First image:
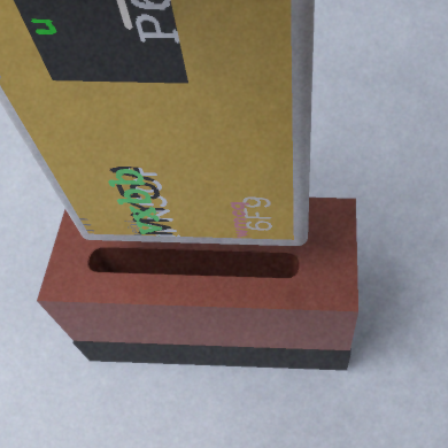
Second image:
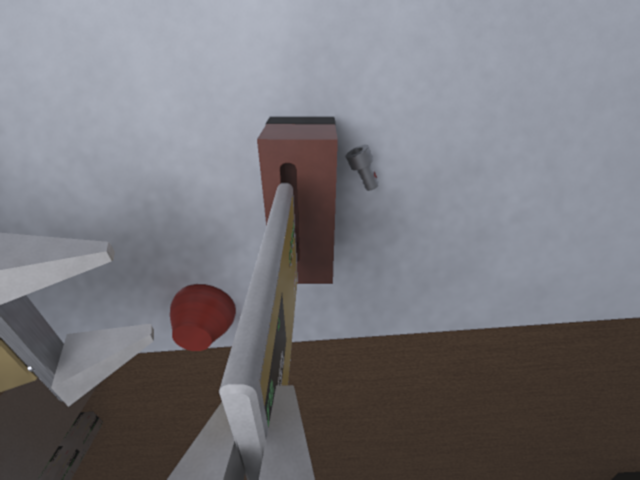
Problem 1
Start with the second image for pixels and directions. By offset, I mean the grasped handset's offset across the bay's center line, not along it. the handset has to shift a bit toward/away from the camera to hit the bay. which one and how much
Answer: toward, 3.4 mm
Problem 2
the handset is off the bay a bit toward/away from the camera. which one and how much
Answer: away, 3.4 mm
